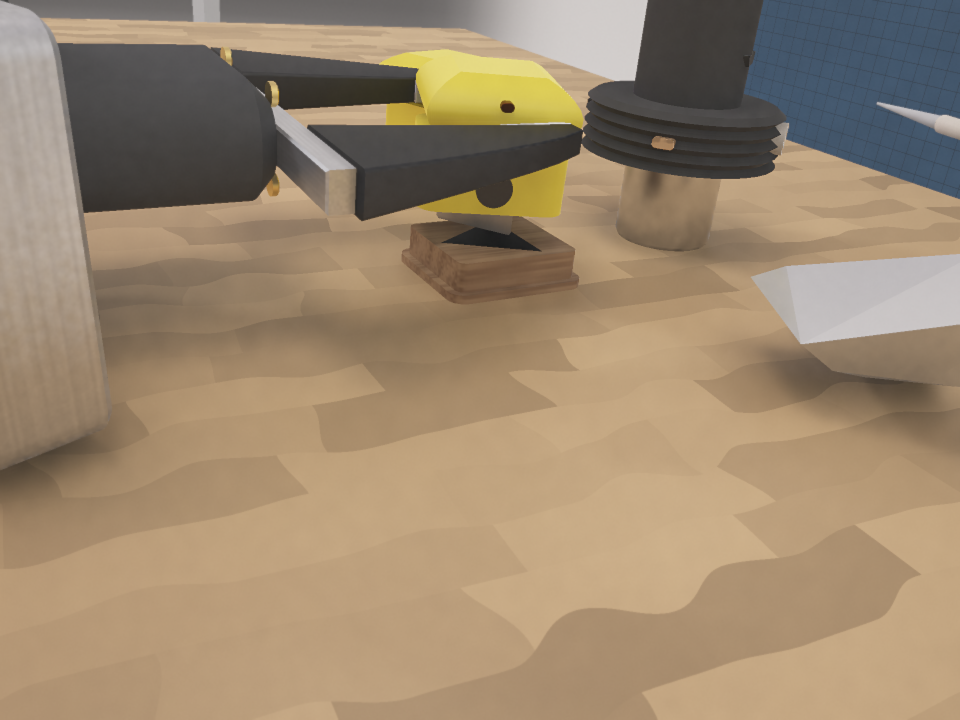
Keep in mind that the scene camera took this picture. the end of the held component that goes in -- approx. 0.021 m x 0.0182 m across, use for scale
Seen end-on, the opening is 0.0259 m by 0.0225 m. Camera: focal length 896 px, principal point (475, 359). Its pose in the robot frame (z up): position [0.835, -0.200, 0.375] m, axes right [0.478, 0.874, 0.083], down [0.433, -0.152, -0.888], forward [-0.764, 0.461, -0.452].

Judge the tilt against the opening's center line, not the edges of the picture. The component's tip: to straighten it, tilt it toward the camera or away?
Toward, by 2°.
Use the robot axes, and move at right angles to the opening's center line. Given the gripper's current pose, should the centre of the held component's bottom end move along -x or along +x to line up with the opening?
+x
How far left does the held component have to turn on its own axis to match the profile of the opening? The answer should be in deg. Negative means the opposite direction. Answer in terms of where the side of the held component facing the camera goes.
-21
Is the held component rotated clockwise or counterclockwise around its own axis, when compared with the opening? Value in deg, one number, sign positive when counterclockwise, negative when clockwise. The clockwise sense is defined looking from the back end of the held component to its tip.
-21
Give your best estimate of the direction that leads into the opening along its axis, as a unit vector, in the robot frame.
[0.00, 0.00, -1.00]
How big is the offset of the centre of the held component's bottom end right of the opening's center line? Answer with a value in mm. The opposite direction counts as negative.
-3.2
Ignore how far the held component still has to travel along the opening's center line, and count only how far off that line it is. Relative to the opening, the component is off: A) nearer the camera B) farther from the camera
B
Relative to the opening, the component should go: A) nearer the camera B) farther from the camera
A
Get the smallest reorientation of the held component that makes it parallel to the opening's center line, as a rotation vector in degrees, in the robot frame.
[0, -2, 0]
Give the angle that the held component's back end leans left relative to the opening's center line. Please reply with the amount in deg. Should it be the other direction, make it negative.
-1
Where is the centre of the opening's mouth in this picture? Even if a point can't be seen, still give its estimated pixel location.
(492, 237)
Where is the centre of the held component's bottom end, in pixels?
(481, 220)
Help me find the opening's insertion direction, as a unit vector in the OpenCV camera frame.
[-0.08, 0.89, 0.45]
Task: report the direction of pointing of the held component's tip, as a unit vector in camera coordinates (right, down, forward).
[-0.10, 0.87, 0.48]
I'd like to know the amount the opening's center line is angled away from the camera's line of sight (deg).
71
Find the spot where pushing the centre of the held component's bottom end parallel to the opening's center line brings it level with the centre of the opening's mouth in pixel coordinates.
(480, 229)
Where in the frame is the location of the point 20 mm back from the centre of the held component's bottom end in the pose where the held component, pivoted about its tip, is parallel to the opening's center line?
(488, 145)
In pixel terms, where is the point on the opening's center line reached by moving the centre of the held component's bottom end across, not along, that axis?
(493, 227)
